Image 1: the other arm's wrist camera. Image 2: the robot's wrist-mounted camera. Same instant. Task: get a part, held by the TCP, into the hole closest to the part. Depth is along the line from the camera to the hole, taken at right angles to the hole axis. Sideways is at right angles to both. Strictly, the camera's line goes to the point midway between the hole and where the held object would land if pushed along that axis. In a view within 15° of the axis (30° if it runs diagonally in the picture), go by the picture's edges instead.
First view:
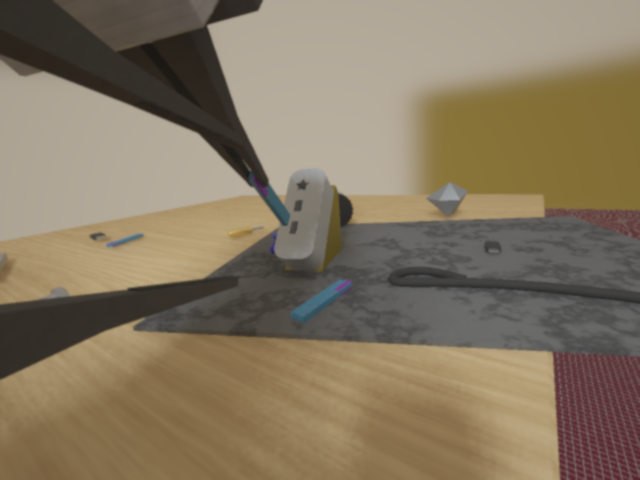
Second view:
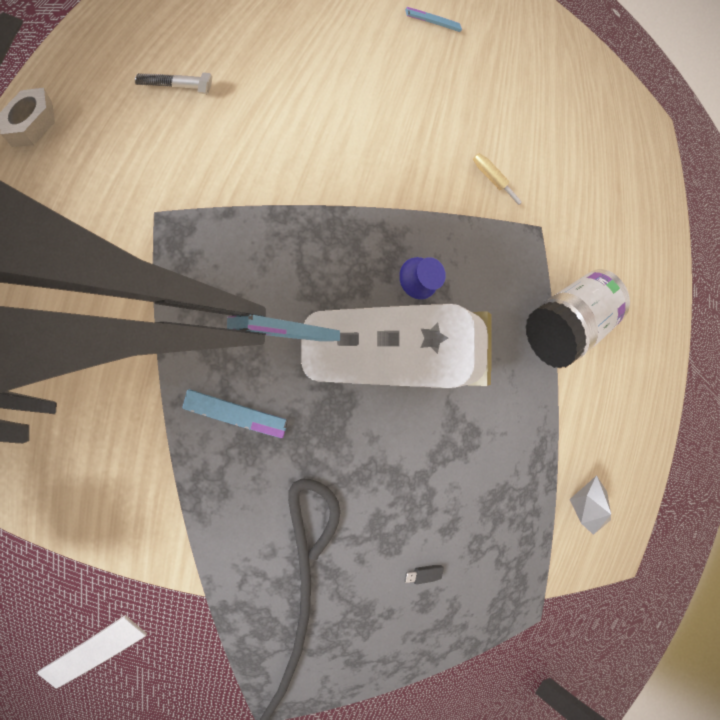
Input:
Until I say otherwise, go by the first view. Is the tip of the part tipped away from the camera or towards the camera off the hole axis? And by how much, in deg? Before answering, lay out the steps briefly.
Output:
Tip at (286, 220)
30 mm back along its center line: (269, 196)
If it were straight, that would be at (269, 198)
The difference has a component of 1.9 px away from the camera
At about 1.14 px/mm, that's 1.9 / 1.14 = 1.7 mm
Its tail end leans asin(1.7 / 30) = 3° that way, so its tip points towards the camera
Final answer: towards, 3°

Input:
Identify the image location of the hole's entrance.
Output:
(293, 227)

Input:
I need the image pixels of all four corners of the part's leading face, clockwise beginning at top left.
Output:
(285, 215), (290, 215), (287, 225), (283, 225)

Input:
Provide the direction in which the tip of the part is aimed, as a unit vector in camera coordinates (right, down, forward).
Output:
[0.29, 0.48, 0.83]

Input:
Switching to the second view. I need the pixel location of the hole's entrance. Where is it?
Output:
(347, 339)

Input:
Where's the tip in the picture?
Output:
(330, 335)

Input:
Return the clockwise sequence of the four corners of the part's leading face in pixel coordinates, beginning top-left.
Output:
(320, 331), (339, 331), (339, 340), (320, 340)

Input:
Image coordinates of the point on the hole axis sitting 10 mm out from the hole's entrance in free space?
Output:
(335, 337)

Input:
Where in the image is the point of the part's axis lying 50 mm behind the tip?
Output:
(245, 323)

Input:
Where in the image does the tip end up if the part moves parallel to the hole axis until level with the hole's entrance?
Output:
(346, 337)

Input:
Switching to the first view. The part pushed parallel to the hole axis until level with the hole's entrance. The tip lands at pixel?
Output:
(293, 228)
